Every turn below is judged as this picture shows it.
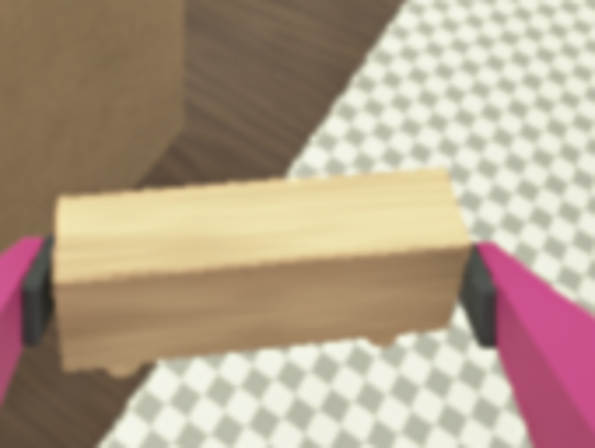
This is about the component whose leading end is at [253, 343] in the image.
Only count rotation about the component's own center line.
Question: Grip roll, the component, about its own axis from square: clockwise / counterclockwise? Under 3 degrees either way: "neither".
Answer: Counterclockwise
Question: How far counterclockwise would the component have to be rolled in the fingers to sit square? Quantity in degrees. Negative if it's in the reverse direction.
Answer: -8
